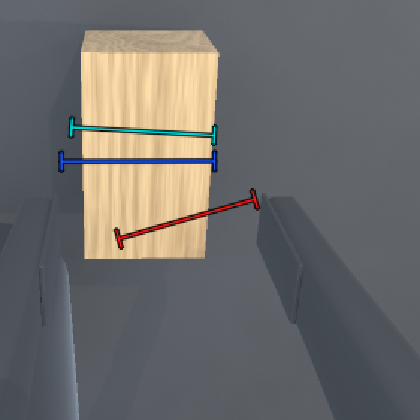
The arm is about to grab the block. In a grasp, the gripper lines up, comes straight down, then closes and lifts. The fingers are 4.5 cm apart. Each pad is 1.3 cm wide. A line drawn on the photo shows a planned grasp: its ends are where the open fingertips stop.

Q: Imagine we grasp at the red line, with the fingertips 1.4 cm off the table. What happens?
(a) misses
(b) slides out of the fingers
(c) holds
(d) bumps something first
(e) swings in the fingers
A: d
